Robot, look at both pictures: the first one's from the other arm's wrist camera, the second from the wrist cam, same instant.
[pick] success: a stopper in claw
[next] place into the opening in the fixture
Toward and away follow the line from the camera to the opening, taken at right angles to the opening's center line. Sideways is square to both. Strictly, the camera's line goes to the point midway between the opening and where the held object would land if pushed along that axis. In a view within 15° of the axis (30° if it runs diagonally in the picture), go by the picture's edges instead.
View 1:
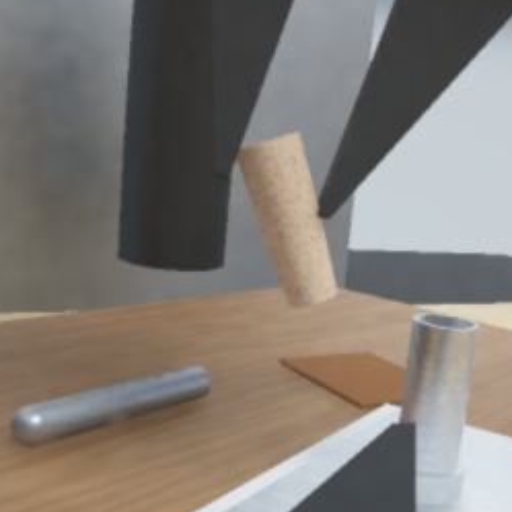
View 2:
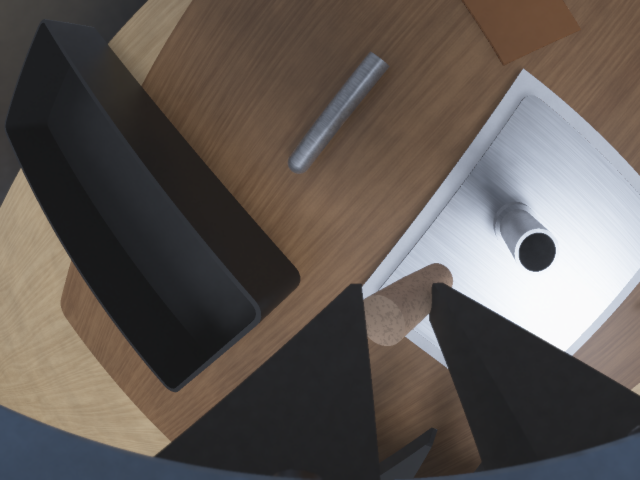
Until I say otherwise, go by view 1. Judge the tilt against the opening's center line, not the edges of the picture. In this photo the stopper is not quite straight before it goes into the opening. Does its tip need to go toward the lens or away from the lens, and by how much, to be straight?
Toward the lens, 4°
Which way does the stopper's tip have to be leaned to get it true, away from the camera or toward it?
Toward
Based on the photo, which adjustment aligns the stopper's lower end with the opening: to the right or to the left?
Right
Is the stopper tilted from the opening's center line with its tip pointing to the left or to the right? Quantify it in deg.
Right, 22 degrees
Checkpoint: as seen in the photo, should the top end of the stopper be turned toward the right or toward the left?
right
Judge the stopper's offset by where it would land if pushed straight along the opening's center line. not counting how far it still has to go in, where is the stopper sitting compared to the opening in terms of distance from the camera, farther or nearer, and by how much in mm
nearer, 15.4 mm
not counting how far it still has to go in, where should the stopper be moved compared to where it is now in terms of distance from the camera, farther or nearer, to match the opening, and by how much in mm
farther, 15.4 mm
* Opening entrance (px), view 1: (446, 321)
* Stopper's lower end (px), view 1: (313, 299)
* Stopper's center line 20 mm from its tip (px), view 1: (286, 207)
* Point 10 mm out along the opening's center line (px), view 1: (452, 279)
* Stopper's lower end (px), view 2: (437, 279)
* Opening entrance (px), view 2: (537, 252)
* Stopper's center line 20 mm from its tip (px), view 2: (407, 301)
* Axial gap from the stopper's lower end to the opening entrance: 4.5 mm
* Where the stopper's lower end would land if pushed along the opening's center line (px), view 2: (438, 274)
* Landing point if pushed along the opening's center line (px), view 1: (311, 319)
